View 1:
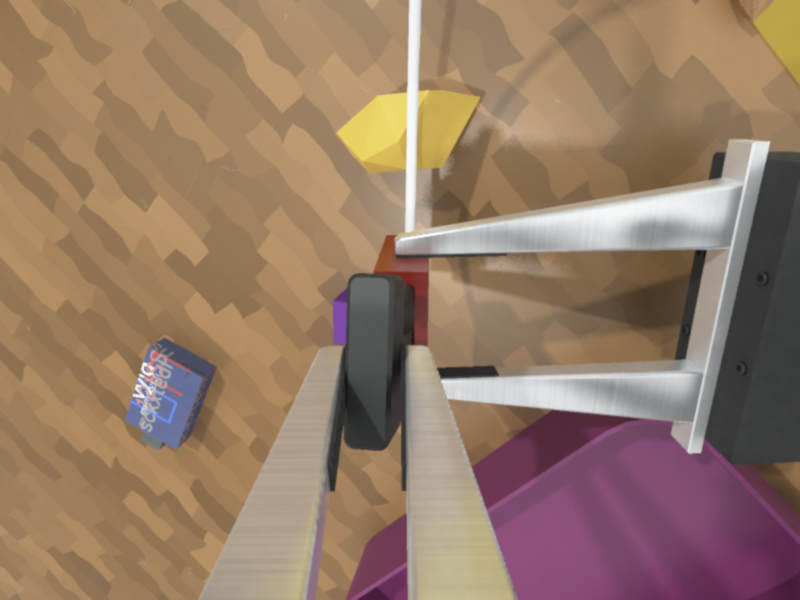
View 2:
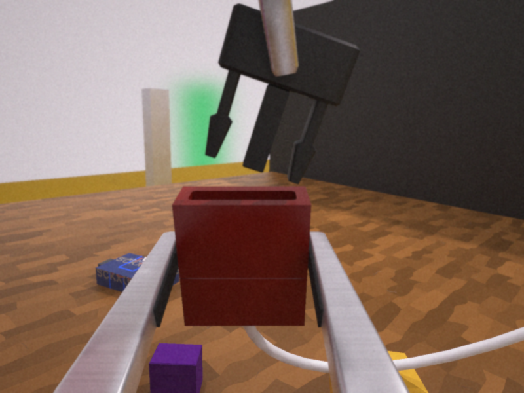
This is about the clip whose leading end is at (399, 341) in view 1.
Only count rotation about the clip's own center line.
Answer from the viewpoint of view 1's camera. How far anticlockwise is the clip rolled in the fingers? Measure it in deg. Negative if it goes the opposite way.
-2

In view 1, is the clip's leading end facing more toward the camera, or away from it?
Away

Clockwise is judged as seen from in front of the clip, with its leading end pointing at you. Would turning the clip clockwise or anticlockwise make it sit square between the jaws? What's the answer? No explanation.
Clockwise

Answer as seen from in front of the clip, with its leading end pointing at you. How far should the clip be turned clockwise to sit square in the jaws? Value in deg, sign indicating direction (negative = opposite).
2

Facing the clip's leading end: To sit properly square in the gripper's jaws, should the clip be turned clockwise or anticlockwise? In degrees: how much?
2° clockwise
